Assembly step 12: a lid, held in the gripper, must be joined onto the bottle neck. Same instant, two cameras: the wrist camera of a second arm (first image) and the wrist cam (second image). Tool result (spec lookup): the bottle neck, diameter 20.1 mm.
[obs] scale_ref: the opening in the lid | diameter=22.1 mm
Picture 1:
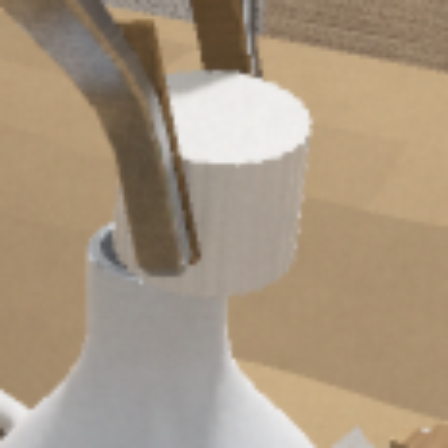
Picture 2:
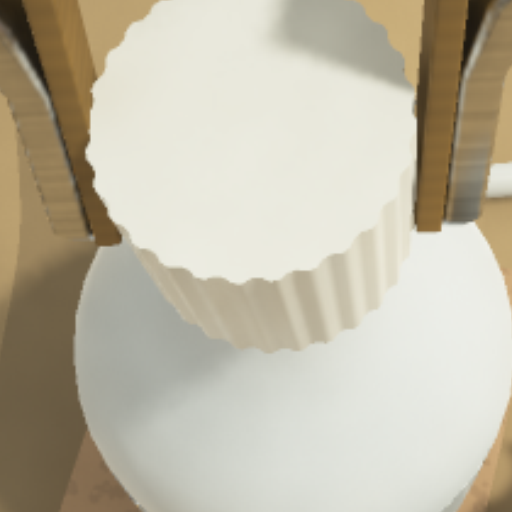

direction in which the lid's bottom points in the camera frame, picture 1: [-0.12, 0.92, 0.37]
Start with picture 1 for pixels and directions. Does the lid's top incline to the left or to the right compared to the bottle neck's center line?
right
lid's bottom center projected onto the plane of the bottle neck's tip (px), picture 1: [204, 254]
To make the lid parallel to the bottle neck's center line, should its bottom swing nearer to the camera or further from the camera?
nearer
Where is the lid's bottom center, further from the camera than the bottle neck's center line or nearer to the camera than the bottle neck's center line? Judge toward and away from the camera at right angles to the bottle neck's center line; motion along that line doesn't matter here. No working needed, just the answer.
nearer
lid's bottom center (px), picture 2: [277, 220]
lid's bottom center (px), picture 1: [204, 243]
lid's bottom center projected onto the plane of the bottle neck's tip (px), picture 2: [278, 228]
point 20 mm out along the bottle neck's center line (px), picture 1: [162, 114]
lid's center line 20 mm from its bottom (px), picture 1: [217, 118]
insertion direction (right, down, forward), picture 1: [-0.06, 0.96, 0.29]
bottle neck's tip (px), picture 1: [159, 245]
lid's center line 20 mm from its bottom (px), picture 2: [249, 126]
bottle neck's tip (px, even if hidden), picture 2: [277, 163]
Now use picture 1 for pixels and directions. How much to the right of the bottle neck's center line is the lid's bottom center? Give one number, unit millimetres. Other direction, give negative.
6.4
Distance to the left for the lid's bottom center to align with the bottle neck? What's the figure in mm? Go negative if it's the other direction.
6.4
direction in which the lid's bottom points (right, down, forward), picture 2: [0.10, 0.18, 0.98]
